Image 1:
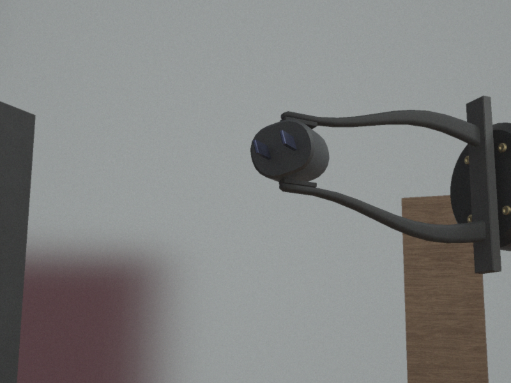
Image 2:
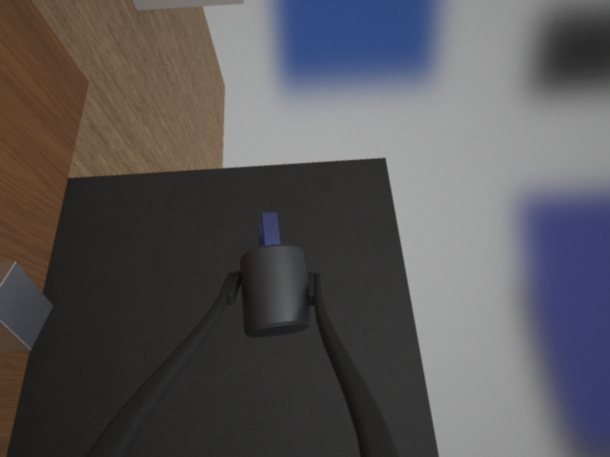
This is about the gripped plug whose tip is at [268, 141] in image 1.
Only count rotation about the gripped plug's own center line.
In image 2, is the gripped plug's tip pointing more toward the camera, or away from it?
away
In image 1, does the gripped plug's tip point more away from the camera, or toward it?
toward
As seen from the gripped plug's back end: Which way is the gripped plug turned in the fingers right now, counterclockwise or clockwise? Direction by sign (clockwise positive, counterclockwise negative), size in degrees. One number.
+14
